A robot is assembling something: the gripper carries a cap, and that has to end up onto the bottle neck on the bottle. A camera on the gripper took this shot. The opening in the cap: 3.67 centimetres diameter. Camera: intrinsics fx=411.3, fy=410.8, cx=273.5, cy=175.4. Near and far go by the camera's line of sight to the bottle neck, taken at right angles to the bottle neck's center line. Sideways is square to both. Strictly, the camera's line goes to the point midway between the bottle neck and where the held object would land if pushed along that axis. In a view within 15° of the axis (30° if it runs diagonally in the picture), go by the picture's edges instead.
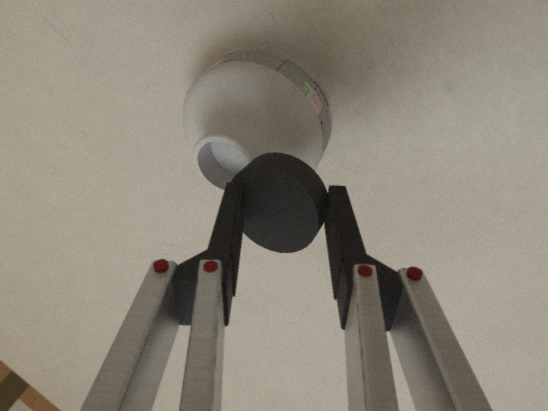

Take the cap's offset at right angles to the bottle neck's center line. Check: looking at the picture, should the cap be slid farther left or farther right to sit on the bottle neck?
Farther left
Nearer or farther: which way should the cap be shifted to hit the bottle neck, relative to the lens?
Farther
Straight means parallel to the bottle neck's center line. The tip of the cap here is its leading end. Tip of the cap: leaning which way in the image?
Right
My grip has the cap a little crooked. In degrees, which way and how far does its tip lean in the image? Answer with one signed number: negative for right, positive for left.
-8°
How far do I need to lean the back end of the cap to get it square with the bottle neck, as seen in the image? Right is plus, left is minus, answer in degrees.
8°
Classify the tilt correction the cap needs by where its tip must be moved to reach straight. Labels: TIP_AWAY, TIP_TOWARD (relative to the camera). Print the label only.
TIP_TOWARD
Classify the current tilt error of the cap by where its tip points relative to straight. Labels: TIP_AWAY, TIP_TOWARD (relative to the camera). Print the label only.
TIP_AWAY
